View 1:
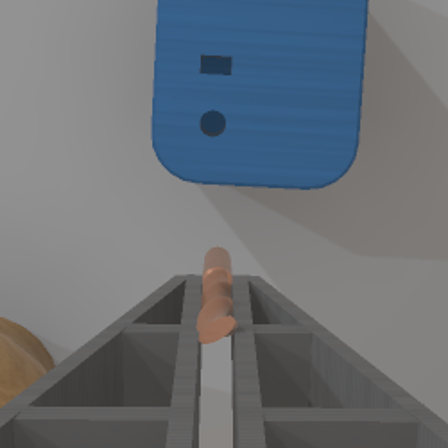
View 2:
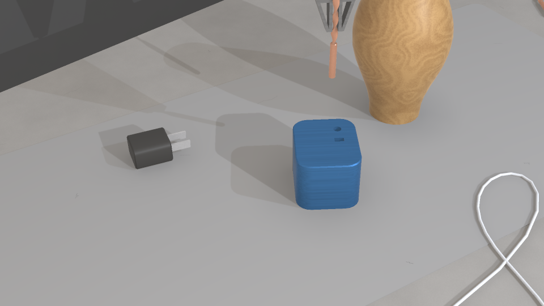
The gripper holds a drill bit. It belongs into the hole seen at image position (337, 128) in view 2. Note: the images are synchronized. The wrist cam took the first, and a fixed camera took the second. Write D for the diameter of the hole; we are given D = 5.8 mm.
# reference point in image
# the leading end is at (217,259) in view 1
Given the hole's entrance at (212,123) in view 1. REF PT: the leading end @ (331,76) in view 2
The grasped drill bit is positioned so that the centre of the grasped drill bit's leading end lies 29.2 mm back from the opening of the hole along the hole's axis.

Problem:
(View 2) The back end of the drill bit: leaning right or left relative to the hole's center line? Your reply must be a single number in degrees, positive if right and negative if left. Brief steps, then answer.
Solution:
Leading end at (331,76)
50 mm back along its center line: (335,17)
If it were straight, that would be at (334,14)
The difference has a component of 0.9 px right
At about 1.47 px/mm, that's 0.9 / 1.47 = 0.6 mm
Its back end leans asin(0.6 / 50) = 1° that way, so its leading end points left
=> 1
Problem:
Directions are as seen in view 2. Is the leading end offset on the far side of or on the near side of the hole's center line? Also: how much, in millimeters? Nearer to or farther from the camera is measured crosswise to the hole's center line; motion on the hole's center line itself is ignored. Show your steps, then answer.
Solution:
Leading end at (331,76), hole at (337,128)
Gap along the axis ≈ 29.2 mm
Pushed straight in, it lands at (330,110)
Its miss has a component of 18.6 px to the far side
Scale that way ≈ 0.78 px/mm
Offset = 18.6 / 0.78 = 23.8 mm
=> 23.8 mm to the far side
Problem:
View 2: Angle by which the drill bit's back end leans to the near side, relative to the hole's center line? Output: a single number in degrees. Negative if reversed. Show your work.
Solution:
Leading end at (331,76)
50 mm back along its center line: (335,17)
If it were straight, that would be at (334,14)
The difference has a component of 2.2 px to the near side
At about 0.68 px/mm, that's 2.2 / 0.68 = 3.2 mm
Its back end leans asin(3.2 / 50) = 4° that way, so its leading end points to the far side
=> 4
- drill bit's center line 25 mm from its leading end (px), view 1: (217,279)
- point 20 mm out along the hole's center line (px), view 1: (212,128)
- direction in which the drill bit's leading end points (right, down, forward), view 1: [0.00, -0.02, 1.00]
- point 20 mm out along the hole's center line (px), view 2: (338,106)
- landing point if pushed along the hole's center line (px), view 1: (217,234)
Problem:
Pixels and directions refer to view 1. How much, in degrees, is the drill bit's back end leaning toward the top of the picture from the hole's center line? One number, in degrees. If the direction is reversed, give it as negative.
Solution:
4
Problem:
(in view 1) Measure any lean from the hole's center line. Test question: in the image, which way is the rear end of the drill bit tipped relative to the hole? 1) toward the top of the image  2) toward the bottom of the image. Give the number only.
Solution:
1
